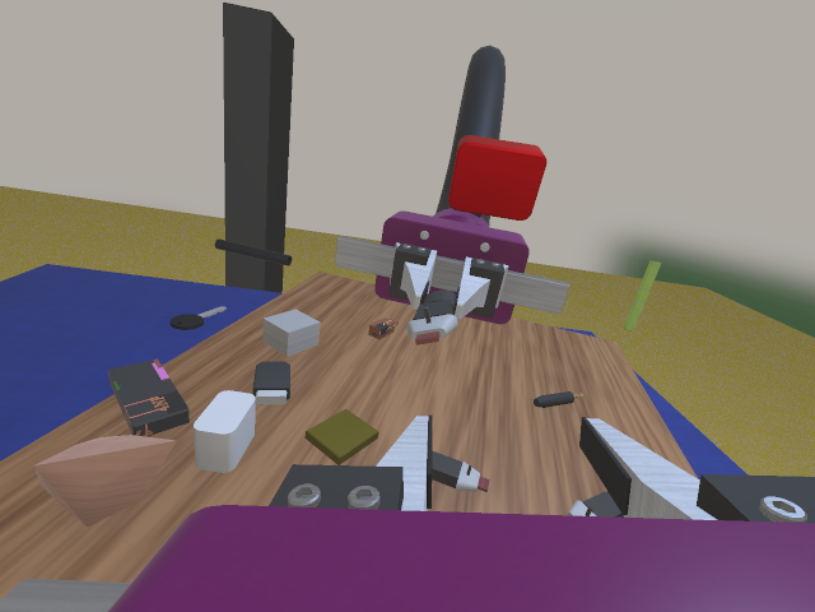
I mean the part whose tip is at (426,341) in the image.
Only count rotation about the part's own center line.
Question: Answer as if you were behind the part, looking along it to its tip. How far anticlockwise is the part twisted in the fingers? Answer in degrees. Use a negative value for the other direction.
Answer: -23

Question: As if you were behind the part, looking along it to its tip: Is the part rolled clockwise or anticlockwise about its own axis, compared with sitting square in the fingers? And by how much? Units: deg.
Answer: clockwise, 23°

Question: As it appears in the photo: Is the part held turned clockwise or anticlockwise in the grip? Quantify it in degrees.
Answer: anticlockwise, 23°
